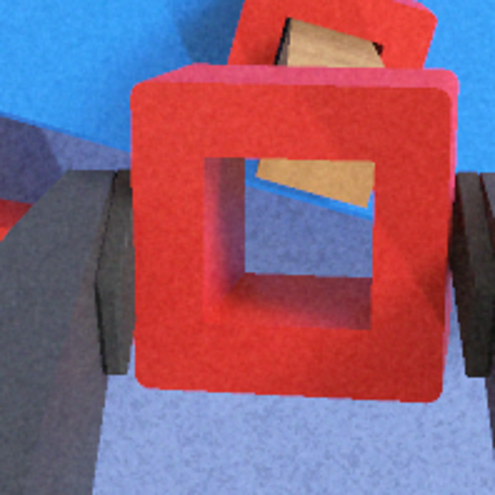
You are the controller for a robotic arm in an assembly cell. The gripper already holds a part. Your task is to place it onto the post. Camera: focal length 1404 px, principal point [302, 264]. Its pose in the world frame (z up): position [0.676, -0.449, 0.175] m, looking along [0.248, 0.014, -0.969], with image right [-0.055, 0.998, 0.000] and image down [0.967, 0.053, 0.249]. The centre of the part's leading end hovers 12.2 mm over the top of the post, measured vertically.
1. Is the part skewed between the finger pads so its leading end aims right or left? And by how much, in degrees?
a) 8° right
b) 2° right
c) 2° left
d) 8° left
a
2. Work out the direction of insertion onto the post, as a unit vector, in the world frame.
[0.00, 0.00, -1.00]
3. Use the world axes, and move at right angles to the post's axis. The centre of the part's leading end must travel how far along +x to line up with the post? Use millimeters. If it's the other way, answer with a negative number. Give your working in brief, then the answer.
Move right ≈ 1.1 mm, along [-0.05, 1.00, 0.00]
Move down in the image ≈ -3.8 mm, along [1.00, 0.05, 0.00]
x: 1.1 × -0.05 + -3.8 × 1.0 = -3.9 mm
Final answer: -3.9
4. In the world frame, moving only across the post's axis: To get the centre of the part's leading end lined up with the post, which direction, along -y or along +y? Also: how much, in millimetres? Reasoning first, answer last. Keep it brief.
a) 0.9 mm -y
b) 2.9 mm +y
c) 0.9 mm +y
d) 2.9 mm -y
Move right ≈ 1.1 mm, along [-0.05, 1.00, 0.00]
Move down in the image ≈ -3.8 mm, along [1.00, 0.05, 0.00]
y: 1.1 × 1.0 + -3.8 × 0.05 = 0.9 mm
Final answer: c
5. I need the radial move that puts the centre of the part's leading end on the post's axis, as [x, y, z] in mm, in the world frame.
[-3.9, 0.9, 0.0]
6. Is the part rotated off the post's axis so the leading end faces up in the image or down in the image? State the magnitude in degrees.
Down, 2°
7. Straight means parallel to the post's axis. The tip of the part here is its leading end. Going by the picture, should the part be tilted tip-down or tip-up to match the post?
tip-up
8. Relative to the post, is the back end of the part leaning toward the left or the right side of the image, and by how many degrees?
Toward the left side, 8 degrees
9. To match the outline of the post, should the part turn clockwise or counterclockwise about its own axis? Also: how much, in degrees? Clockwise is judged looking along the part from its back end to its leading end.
Clockwise, 16°
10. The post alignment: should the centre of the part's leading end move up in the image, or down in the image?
Up
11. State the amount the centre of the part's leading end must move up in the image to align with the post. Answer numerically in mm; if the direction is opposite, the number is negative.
3.8
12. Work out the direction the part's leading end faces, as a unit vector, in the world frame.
[0.03, 0.14, -0.99]
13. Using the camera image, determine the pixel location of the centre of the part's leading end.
[316, 204]
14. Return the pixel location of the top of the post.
[327, 137]
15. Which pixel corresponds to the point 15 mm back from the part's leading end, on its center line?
[292, 237]
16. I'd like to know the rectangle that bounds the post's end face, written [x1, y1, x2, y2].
[255, 65, 400, 208]
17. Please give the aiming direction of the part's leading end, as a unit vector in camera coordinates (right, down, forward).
[0.13, -0.21, 0.97]
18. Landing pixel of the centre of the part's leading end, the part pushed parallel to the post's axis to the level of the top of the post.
[315, 177]
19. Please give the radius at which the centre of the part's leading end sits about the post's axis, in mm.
4.0 mm
